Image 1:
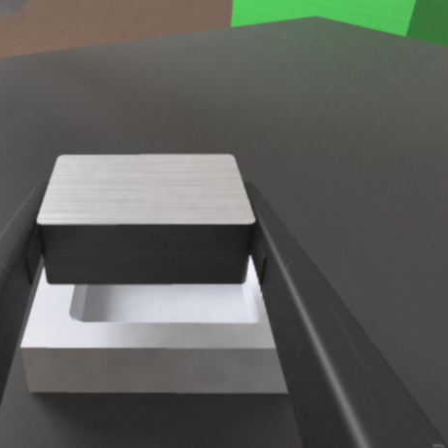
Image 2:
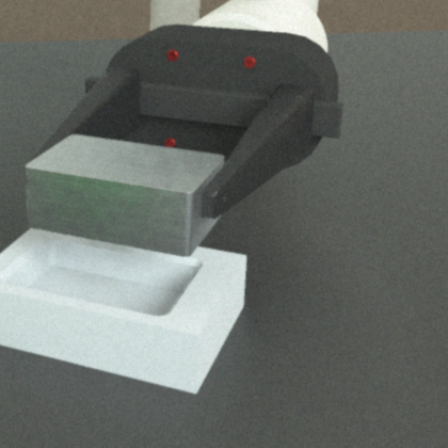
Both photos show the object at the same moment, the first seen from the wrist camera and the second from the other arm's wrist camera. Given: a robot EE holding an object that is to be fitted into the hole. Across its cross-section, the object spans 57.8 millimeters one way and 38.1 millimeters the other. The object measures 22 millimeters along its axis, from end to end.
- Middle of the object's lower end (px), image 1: (146, 242)
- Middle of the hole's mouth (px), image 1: (165, 275)
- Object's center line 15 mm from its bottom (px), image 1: (146, 204)
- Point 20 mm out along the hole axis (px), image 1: (167, 229)
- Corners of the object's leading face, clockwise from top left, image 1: (64, 208), (227, 208), (247, 284), (45, 285)
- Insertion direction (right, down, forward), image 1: [0.00, 0.86, 0.51]
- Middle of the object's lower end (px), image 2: (125, 220)
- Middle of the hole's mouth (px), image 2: (101, 270)
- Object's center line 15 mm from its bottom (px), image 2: (125, 179)
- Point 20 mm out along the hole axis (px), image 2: (101, 217)
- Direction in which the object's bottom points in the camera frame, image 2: [0.00, 0.94, 0.33]
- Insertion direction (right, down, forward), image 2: [0.01, 0.94, 0.35]
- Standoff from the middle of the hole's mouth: 18.2 mm
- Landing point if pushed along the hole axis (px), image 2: (124, 268)
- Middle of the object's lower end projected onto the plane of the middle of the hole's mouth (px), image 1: (146, 285)
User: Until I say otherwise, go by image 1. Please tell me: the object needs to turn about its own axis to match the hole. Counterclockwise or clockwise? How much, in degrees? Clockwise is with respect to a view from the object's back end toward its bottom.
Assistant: 0°
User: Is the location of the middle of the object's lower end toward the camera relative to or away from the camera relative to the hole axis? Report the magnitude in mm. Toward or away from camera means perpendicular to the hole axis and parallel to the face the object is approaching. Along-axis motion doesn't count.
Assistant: Toward, 4.9 mm
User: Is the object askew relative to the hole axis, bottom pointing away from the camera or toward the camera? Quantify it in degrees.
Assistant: Away, 1°
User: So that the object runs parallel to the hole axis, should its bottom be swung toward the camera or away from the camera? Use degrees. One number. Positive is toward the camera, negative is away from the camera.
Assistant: 1
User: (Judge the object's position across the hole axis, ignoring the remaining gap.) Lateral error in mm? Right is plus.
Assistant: -6.8 mm
